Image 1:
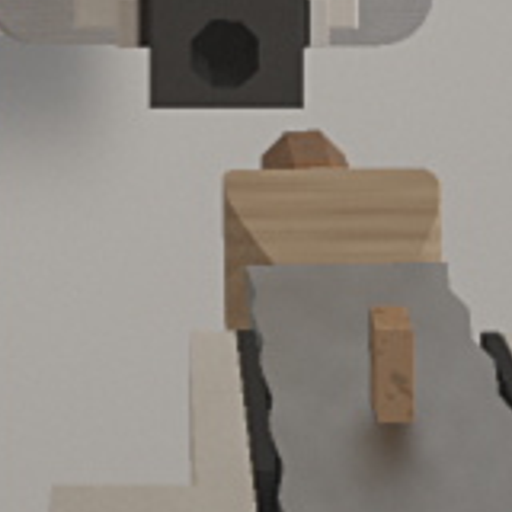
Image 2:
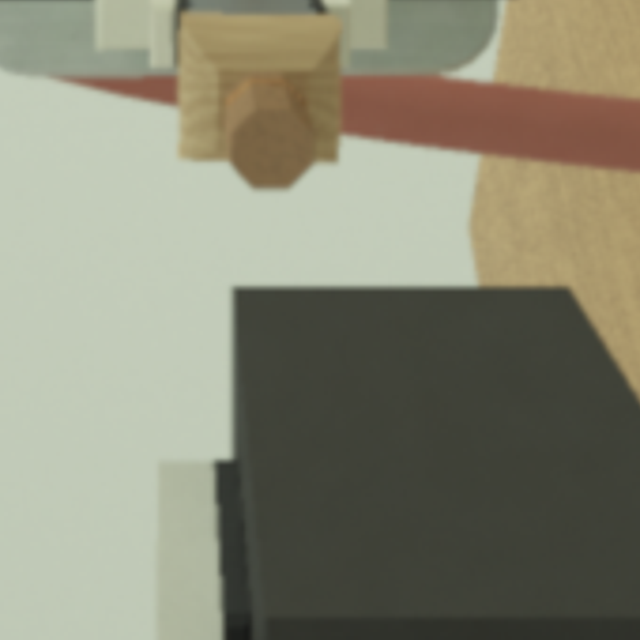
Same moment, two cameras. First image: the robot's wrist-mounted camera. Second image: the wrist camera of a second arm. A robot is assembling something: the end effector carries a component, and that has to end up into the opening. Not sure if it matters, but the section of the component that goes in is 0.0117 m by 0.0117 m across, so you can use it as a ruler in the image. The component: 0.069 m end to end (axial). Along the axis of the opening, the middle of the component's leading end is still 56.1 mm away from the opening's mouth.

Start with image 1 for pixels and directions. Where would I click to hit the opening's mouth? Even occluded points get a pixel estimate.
(225, 54)
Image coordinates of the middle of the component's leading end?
(302, 169)
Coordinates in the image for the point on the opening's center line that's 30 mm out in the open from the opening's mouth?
(237, 123)
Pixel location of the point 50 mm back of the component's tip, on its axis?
(377, 434)
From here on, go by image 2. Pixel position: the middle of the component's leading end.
(272, 149)
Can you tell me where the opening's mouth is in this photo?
(400, 458)
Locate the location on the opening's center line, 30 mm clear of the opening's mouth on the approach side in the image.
(352, 288)
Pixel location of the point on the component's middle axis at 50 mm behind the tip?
(248, 35)
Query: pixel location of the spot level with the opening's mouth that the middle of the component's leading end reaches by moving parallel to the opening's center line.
(322, 399)
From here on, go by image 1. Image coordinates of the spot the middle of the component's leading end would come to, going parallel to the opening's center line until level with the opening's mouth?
(262, 26)
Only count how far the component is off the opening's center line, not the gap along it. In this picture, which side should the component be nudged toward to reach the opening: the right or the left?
It should be nudged toward the left.
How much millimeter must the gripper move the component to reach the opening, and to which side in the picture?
8.2 mm to the left
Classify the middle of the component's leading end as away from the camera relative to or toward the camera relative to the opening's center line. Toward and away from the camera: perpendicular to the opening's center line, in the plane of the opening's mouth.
toward
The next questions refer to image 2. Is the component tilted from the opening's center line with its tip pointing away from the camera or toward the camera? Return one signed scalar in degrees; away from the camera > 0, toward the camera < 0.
0
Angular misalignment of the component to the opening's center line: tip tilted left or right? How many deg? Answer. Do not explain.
0°
